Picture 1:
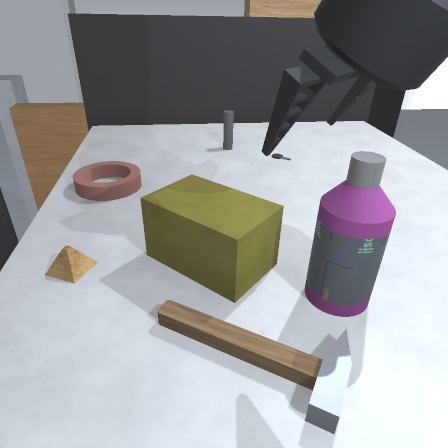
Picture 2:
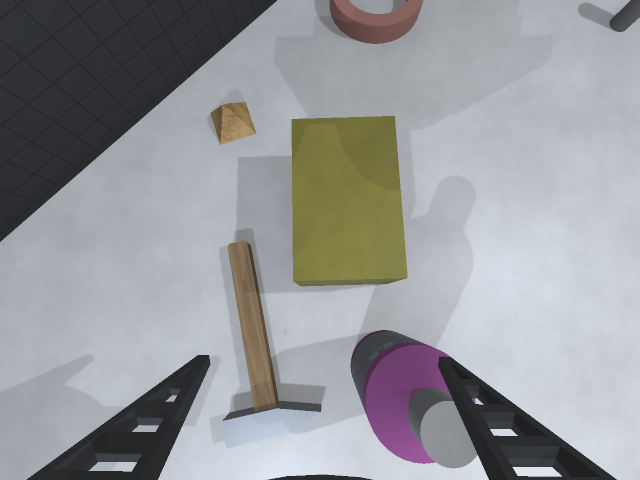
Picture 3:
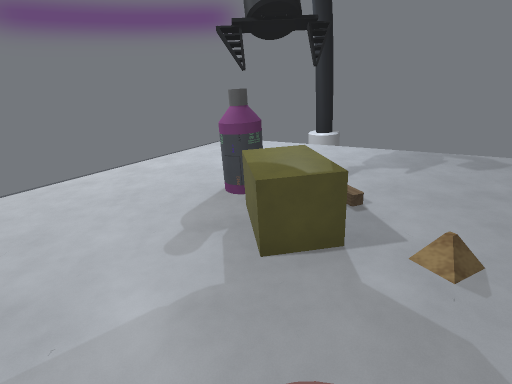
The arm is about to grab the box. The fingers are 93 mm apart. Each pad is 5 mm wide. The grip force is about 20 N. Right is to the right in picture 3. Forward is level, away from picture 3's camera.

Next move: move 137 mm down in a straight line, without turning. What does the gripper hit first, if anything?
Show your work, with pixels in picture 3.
Path of the gripper's tip: (280, 67) to (282, 165)
Height above the table: 177 mm to 41 mm
After 52 mm, a finger hits the bottle at (237, 88).
Answer: The bottle
